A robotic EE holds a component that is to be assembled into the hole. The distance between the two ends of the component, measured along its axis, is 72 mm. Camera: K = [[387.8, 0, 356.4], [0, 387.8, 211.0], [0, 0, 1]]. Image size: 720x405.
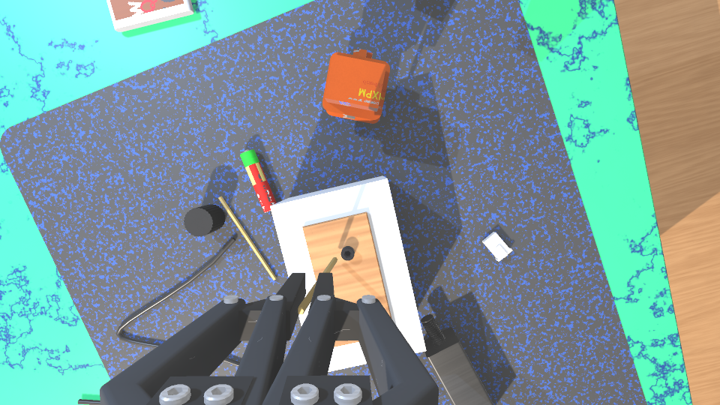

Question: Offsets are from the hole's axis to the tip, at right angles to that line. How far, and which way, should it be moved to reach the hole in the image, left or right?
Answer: 7.0 mm right
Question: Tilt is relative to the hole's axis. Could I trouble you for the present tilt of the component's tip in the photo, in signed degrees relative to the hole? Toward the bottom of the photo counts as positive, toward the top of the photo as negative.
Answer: -2°
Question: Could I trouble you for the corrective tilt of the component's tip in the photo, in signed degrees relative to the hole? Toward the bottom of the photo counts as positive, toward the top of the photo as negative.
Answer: +2°
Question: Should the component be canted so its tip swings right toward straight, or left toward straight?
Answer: Left
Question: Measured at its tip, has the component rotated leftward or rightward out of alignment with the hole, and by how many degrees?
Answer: Rightward, 6°
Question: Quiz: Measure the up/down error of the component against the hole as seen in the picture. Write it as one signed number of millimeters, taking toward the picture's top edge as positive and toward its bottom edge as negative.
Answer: -2.9 mm
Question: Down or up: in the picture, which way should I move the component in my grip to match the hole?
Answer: up
